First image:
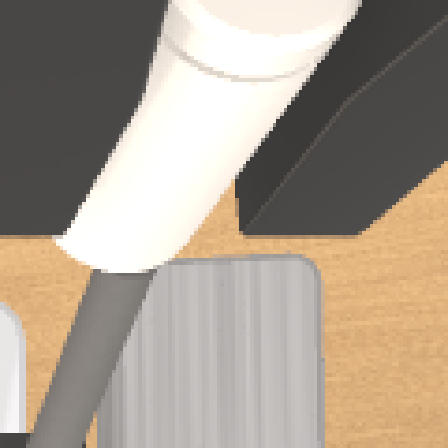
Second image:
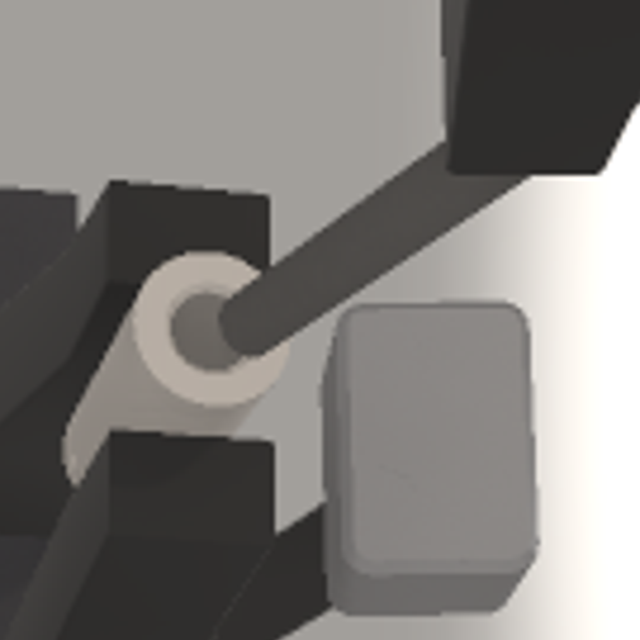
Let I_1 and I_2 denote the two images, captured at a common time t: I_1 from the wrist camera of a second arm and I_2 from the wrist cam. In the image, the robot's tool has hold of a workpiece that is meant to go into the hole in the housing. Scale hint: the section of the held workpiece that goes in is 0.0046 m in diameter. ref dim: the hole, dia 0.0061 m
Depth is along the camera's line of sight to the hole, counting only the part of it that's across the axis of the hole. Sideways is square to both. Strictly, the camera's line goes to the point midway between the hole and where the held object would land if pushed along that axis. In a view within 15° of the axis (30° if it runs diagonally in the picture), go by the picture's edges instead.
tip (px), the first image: (129, 256)
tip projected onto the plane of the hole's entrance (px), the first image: (170, 195)
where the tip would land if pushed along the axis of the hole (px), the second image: (212, 377)
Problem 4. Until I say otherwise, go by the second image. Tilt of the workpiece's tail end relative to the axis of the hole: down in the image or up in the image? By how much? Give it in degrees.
0°
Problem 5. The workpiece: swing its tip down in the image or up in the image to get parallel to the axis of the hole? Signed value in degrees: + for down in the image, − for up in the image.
0
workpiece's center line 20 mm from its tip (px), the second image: (422, 203)
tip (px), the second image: (247, 325)
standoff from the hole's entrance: 9.2 mm
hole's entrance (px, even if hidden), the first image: (118, 196)
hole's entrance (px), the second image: (212, 328)
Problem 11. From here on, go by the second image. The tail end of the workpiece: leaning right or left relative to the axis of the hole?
right
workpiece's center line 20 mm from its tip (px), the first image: (65, 417)
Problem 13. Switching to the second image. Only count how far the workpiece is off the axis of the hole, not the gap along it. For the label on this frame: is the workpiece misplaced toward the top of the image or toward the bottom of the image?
Bottom
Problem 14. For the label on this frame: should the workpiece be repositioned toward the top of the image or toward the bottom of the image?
Top
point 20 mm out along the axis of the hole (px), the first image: (42, 319)
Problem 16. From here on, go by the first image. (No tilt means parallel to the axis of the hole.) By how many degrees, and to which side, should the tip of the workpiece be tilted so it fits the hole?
9° to the right
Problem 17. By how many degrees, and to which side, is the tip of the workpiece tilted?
9° to the left
